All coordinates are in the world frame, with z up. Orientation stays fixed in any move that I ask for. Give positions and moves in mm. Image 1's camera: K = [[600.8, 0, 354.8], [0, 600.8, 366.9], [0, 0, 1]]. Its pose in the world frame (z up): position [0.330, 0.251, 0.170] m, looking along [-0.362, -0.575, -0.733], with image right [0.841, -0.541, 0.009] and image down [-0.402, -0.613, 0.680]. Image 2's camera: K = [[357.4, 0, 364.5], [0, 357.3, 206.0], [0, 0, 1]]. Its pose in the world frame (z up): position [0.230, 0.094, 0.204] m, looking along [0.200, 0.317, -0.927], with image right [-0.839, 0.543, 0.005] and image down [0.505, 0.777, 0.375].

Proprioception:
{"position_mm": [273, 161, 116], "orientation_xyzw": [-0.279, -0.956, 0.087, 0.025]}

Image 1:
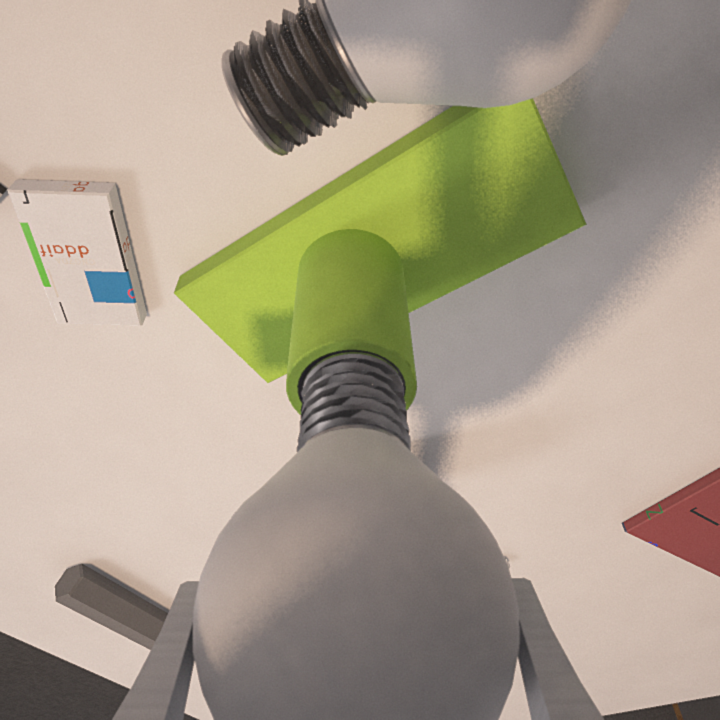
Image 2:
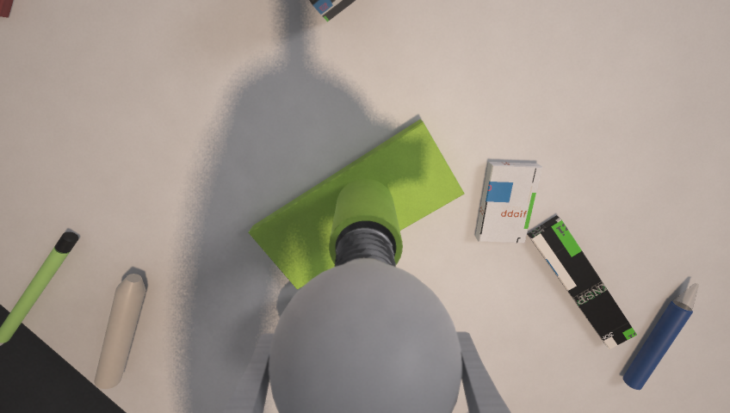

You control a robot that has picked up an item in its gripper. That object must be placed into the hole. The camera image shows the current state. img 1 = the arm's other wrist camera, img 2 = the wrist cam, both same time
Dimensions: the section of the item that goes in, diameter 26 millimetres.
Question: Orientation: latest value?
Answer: [-0.279, -0.956, 0.087, 0.025]
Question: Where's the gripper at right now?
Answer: [273, 161, 116]
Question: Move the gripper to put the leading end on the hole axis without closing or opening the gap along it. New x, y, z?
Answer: [272, 160, 116]
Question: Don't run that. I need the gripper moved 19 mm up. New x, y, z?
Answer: [273, 161, 135]
